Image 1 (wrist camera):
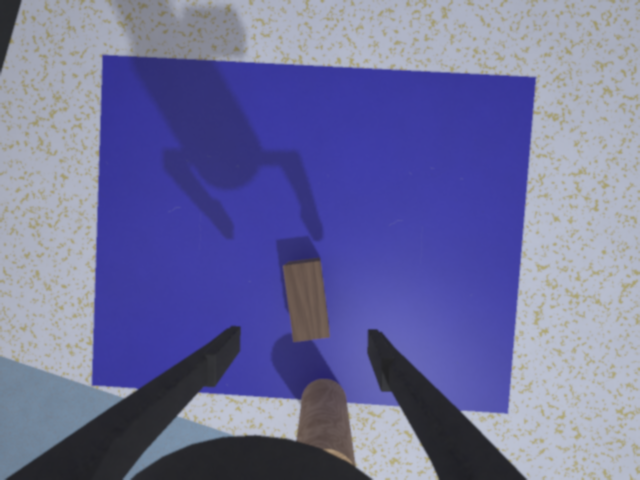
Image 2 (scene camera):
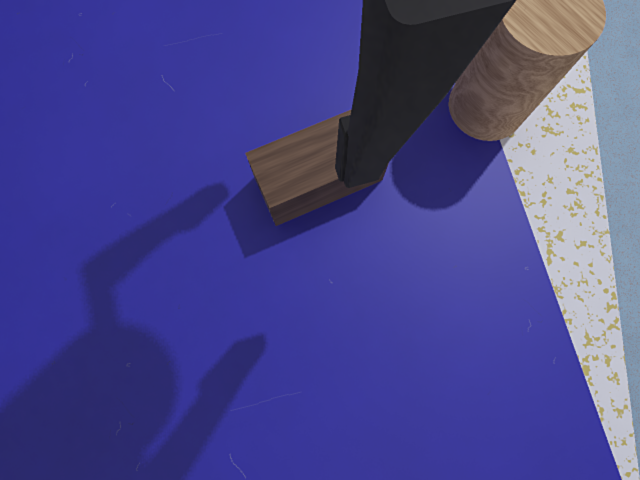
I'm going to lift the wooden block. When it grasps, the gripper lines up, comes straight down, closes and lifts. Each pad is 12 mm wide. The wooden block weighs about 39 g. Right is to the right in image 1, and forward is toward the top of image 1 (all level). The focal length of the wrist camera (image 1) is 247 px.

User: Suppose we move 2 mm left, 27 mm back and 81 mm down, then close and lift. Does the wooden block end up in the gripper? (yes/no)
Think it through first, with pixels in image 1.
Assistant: Open fingertips: (269, 329) and (349, 331)
Their height above the table: 15 mm
Way in: clear.
The fingers overlap it by 18 mm from their tips.
Width at the pads: 31 mm
Once gripped, the pads press on it head-on.
Weight: about 39 g
Center of mass: (307, 296), 30 mm horizontally from the middle of where it's gripped
The pads can hold that.
Answer: yes
